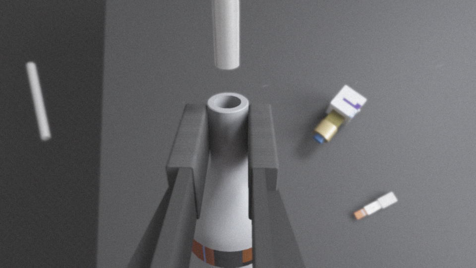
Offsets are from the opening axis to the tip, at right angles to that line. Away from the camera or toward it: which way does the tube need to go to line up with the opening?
away
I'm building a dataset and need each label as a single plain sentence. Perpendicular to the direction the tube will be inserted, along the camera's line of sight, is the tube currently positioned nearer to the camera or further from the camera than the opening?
It is positioned nearer to the camera.
